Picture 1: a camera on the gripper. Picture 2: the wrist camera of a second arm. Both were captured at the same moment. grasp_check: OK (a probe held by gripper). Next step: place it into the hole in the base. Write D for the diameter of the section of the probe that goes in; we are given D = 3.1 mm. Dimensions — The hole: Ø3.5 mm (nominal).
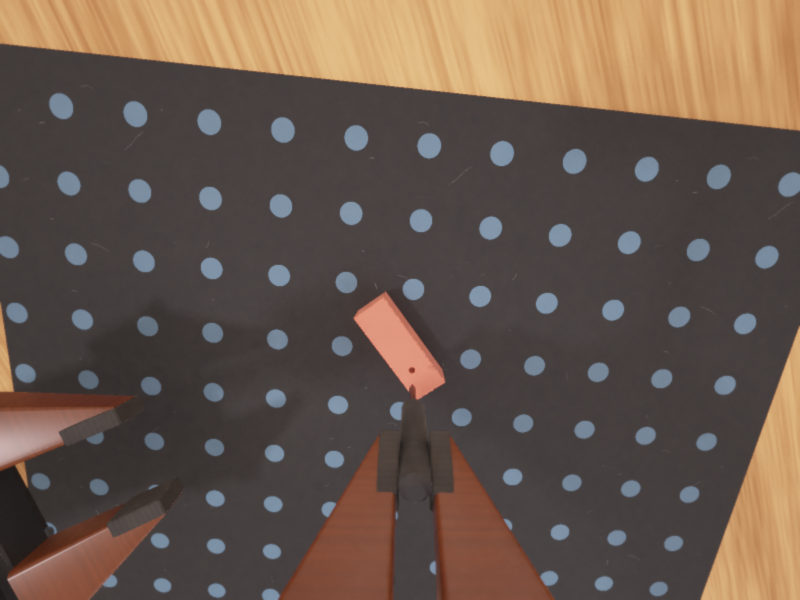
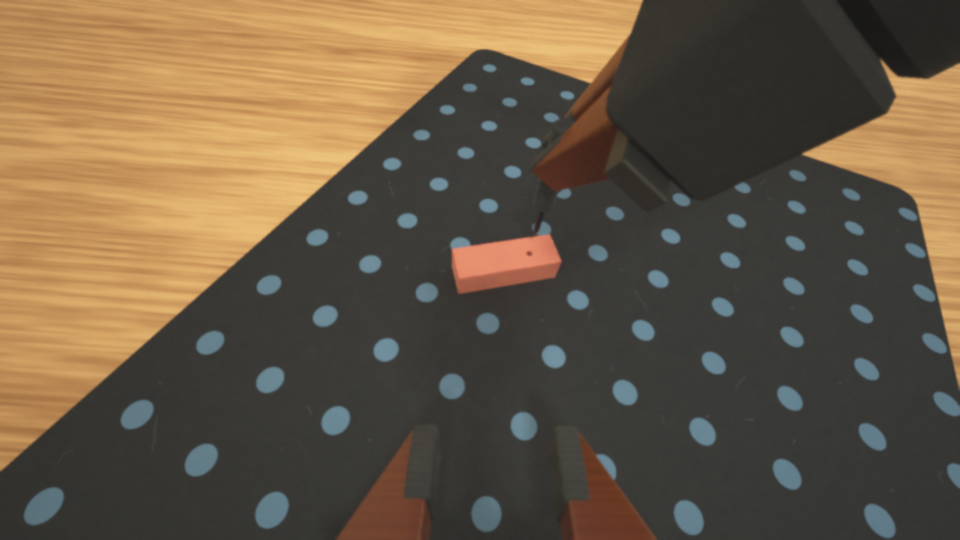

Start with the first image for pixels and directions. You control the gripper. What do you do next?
It's lined up and straight, so slide it straight in.
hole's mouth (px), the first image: [411, 370]
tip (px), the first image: [412, 384]
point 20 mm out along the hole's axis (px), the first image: [412, 388]
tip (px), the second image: [534, 235]
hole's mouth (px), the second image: [529, 253]
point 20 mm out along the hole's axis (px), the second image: [536, 229]
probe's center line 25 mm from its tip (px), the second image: [544, 200]
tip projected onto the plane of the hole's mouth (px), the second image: [529, 253]
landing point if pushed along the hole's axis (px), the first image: [411, 370]
